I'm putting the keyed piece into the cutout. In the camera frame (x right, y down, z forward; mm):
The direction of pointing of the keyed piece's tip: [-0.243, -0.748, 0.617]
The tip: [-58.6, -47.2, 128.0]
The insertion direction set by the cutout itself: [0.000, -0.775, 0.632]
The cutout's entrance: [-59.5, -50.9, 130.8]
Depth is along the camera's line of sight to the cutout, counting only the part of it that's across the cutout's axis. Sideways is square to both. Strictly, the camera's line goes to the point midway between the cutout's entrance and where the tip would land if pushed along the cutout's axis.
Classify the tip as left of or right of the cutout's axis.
Right
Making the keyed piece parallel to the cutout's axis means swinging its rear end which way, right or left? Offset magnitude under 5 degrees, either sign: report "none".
Left
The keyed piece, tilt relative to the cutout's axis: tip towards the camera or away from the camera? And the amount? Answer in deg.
Away, 9 degrees
